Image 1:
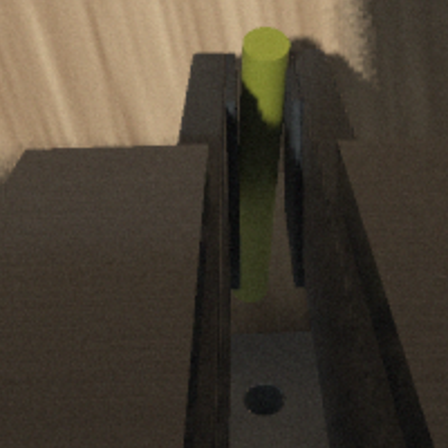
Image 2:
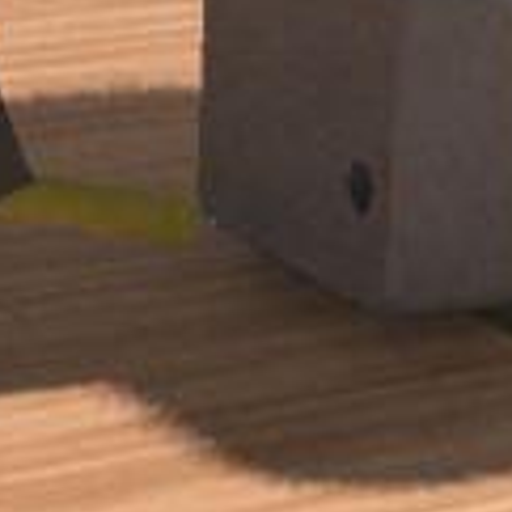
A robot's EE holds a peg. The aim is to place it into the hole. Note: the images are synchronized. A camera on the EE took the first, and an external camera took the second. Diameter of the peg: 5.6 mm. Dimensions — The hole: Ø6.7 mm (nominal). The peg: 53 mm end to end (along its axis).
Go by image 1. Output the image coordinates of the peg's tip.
(249, 286)
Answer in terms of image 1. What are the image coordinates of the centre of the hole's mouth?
(264, 399)
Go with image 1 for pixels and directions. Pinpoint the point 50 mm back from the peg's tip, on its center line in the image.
(264, 63)
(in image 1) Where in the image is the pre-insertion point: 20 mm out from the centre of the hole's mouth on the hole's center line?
(262, 315)
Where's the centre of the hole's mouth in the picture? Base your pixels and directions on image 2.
(359, 187)
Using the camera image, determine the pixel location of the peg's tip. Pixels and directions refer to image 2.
(186, 221)
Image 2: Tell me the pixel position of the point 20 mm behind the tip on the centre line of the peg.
(37, 198)
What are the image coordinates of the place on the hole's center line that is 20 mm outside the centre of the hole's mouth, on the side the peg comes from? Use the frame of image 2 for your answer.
(215, 200)
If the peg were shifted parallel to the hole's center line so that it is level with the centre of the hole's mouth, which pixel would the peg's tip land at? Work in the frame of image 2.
(365, 203)
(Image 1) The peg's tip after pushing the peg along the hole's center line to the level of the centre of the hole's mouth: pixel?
(252, 391)
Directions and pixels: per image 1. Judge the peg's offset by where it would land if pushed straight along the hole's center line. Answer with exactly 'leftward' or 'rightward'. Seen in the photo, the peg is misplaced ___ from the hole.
leftward
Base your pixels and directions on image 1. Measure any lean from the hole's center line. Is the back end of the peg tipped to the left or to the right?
right
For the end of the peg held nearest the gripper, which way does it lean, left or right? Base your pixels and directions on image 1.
right
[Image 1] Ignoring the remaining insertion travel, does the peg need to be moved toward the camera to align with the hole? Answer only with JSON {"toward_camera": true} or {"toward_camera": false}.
{"toward_camera": true}
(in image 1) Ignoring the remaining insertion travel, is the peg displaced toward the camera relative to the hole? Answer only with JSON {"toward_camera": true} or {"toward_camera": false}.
{"toward_camera": false}
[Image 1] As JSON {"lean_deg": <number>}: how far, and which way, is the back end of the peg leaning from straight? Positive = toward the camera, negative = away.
{"lean_deg": 13}
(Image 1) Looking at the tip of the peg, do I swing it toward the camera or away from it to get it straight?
Toward
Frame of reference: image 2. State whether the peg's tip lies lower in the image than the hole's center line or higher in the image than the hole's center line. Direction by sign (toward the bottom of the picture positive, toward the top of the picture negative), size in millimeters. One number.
+2
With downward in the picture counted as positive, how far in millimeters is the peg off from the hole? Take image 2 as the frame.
+2 mm
